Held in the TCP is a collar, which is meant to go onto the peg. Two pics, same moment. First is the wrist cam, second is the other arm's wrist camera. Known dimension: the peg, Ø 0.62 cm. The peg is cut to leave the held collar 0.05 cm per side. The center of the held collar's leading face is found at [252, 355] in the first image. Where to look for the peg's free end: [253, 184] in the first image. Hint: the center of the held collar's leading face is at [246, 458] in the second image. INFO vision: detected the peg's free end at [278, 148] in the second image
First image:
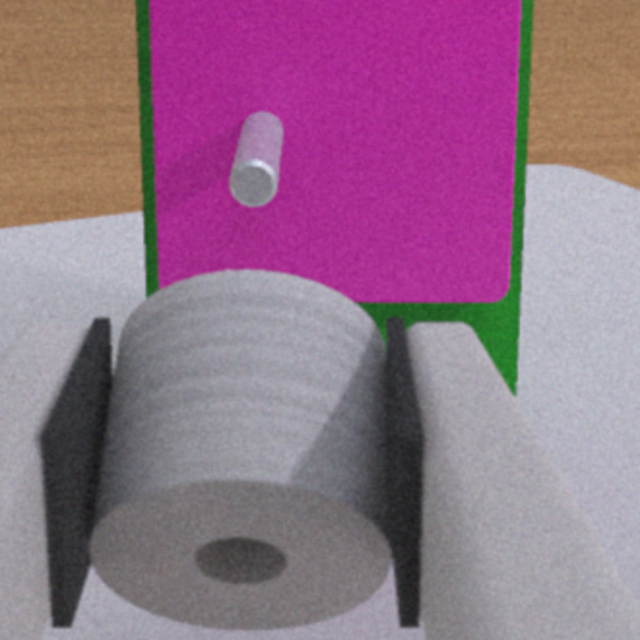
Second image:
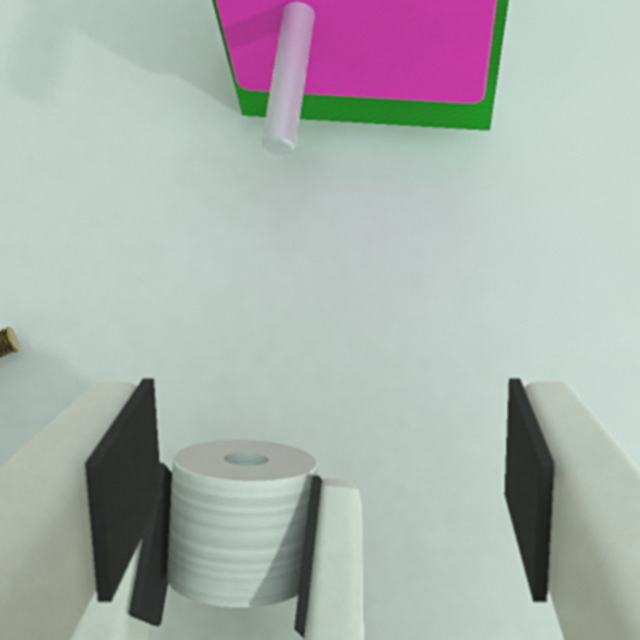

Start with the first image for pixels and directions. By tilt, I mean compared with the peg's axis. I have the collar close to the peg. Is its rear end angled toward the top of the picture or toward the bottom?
Bottom

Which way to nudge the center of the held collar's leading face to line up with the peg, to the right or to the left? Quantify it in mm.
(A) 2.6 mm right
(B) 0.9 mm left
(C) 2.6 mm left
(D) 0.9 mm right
C

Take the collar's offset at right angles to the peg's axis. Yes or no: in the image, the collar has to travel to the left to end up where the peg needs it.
Yes

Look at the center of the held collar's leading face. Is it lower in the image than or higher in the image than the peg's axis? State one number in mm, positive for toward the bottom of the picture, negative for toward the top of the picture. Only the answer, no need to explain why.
0.0
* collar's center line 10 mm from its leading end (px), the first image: [246, 453]
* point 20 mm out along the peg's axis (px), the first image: [245, 228]
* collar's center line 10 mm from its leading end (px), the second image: [242, 519]
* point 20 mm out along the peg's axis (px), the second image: [263, 244]
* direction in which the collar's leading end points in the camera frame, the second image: [0.08, -0.99, -0.12]
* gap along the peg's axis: 58.3 mm
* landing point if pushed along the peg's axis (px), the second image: [292, 149]
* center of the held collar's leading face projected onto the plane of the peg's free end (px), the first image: [273, 184]

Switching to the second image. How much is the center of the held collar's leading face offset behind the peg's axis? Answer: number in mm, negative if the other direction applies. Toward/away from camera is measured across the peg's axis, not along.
-0.5

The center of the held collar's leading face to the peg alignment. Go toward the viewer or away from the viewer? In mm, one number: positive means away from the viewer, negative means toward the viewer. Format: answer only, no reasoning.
0.5
